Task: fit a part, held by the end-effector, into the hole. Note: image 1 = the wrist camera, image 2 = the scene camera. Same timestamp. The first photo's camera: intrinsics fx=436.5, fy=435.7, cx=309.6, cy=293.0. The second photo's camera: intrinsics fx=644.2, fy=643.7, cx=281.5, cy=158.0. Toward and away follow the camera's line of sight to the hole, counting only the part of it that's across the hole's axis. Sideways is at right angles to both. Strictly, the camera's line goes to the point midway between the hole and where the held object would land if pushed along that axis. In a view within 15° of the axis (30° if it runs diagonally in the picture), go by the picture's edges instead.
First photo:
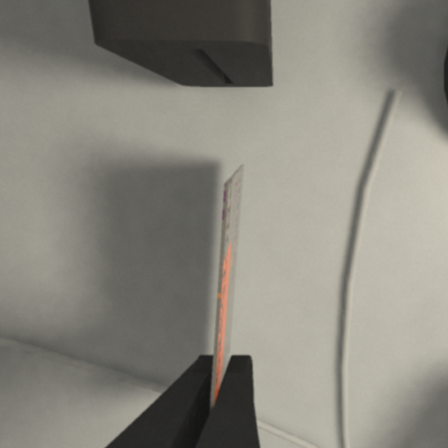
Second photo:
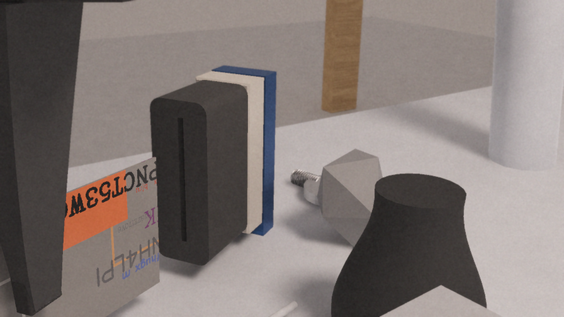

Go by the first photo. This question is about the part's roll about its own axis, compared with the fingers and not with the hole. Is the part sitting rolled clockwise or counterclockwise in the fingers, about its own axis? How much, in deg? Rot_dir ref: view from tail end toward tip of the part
Clockwise, 5°

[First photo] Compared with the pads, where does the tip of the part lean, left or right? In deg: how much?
Right, 7°

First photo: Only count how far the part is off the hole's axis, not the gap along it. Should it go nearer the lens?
Yes

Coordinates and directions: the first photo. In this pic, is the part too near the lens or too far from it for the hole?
Too far

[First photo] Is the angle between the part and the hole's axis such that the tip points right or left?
Right

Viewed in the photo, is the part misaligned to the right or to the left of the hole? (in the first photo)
Right
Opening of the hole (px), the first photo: (216, 71)
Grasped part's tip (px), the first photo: (236, 171)
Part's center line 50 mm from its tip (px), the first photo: (224, 344)
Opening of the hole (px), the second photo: (182, 181)
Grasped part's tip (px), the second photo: (157, 221)
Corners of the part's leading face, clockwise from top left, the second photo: (154, 160), (156, 160), (160, 278), (158, 278)
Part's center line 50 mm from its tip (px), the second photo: (54, 275)
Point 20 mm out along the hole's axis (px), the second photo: (154, 198)
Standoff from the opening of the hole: 22.4 mm
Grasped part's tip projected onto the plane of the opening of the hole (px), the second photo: (187, 200)
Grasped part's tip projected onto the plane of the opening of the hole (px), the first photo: (231, 75)

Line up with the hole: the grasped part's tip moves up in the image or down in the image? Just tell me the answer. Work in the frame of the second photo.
Up

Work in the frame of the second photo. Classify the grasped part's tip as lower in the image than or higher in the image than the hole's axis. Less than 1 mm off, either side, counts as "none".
Lower
